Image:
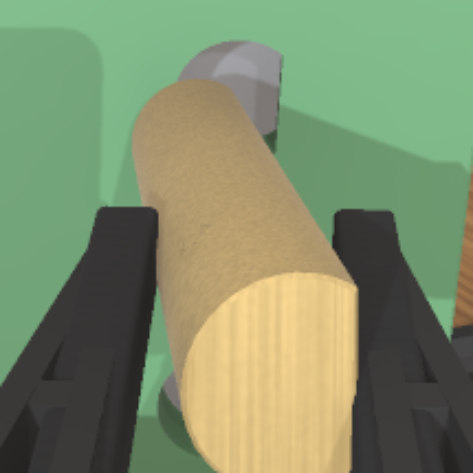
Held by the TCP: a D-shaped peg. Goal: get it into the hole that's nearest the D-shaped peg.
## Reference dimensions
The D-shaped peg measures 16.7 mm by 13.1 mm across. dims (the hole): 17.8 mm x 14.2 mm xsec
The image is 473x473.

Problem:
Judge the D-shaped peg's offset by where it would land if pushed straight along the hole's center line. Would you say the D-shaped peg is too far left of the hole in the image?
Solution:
Yes
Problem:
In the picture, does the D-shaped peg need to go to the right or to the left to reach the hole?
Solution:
It needs to go to the right.
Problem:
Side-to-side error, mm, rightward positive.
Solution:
-5.4 mm
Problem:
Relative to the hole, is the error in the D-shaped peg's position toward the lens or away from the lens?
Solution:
Away from the lens
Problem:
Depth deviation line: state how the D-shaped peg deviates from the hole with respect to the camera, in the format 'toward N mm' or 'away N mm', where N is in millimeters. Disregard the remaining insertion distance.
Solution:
away 5.0 mm
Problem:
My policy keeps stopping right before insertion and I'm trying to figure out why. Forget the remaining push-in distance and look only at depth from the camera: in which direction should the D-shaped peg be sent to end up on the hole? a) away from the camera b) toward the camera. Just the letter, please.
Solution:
b
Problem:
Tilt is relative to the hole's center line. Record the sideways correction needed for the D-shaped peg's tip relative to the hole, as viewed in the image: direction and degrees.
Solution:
Right, 8.5°
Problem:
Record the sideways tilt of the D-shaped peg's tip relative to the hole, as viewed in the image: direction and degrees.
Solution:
Left, 8.5°
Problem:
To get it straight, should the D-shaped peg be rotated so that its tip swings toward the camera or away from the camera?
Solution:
Toward the camera
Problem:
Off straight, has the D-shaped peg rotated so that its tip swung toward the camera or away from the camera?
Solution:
Away from the camera
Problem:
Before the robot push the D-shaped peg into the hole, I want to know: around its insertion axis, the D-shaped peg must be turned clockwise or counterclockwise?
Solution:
Clockwise
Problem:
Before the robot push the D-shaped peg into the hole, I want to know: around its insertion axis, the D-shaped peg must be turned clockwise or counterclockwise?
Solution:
Clockwise
